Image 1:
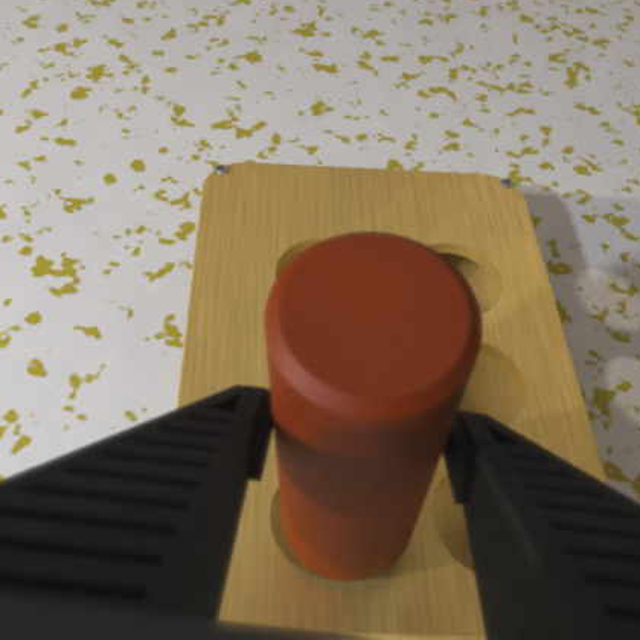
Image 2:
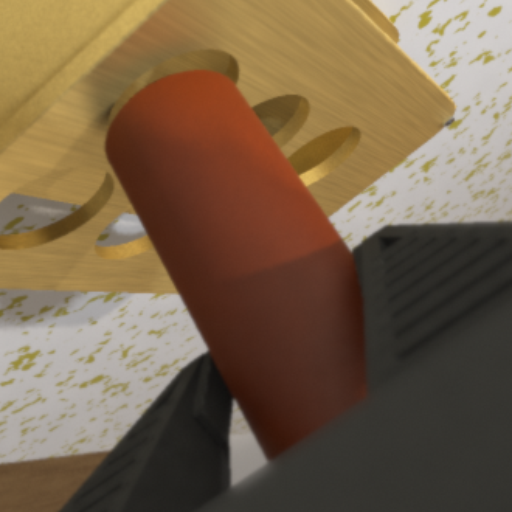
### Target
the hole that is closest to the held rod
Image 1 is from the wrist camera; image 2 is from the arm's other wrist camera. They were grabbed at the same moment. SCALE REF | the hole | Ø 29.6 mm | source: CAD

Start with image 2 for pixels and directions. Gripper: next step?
Tilt the held rod's rear end 10° away from the viewer, pivoting on its leading end. Shift the held rod 2.9 mm to the right and 0.7 mm away from the viewer. Then push it straight in.

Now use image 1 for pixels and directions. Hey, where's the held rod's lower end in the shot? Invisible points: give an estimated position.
(347, 514)

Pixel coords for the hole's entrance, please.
(335, 515)

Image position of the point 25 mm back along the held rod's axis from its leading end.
(353, 475)

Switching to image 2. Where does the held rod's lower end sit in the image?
(170, 120)

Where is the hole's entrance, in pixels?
(175, 100)

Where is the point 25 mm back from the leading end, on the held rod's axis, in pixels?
(226, 211)

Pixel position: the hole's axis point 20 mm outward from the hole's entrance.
(222, 177)

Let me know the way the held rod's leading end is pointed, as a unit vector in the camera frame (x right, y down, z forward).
[-0.48, -0.70, 0.52]

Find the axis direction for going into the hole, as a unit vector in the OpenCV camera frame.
[-0.50, -0.78, 0.38]

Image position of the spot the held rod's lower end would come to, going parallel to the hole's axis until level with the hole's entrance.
(162, 106)

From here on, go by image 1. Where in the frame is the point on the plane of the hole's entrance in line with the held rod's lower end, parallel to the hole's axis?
(346, 522)
